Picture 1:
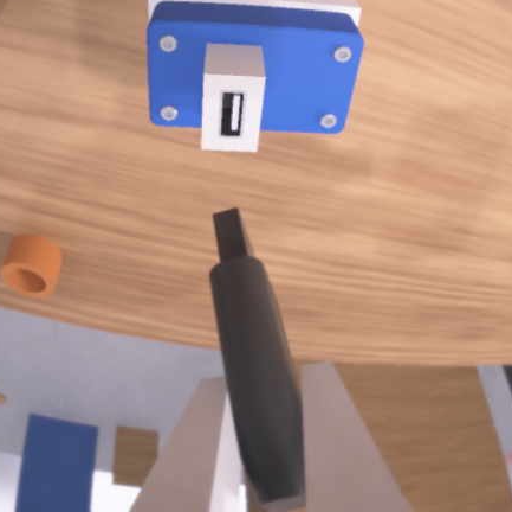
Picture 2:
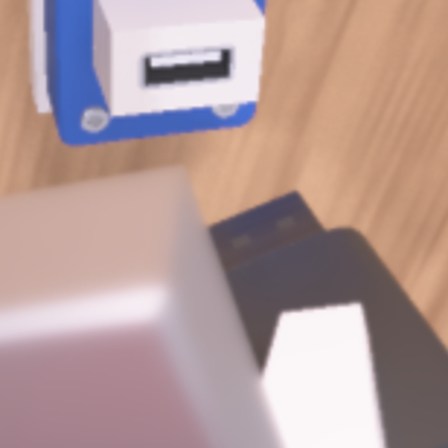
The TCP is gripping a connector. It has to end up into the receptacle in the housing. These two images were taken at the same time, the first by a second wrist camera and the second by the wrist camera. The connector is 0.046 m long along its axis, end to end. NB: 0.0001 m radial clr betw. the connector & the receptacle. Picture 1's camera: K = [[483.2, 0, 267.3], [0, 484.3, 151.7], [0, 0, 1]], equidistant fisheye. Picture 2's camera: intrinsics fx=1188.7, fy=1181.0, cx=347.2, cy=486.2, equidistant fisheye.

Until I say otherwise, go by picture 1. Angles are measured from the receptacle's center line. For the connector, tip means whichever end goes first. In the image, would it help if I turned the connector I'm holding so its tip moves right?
Yes
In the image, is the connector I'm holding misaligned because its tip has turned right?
No
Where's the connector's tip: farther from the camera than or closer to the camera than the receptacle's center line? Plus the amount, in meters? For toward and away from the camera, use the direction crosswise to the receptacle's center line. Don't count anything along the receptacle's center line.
0.0009 m closer
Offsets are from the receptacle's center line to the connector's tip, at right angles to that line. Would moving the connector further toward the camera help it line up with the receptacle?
No
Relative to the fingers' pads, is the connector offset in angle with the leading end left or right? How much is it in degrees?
7° left
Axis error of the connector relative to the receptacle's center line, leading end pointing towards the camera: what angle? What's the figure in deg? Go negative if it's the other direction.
+1
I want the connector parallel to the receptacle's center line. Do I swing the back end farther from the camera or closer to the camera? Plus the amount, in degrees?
1° closer
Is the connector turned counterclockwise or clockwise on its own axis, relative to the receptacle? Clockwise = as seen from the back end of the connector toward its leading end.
counterclockwise
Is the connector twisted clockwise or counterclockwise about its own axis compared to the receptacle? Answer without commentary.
counterclockwise
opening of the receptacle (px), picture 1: (231, 115)
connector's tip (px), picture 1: (233, 231)
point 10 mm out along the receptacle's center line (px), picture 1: (232, 141)
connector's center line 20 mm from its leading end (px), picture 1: (254, 332)
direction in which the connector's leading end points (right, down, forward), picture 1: [-0.20, -0.64, 0.74]
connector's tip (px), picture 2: (253, 223)
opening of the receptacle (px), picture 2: (187, 67)
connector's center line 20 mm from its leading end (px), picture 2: (312, 318)
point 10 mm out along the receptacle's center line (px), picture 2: (205, 104)
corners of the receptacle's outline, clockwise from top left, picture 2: (143, 56), (231, 48), (229, 77), (143, 86)
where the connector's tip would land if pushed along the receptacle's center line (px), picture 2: (180, 68)
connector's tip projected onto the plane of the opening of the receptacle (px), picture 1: (231, 111)
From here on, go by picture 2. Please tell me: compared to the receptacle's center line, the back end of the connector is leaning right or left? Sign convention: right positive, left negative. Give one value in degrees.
+4
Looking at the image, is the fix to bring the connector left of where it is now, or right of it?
The fix is to bring it right.
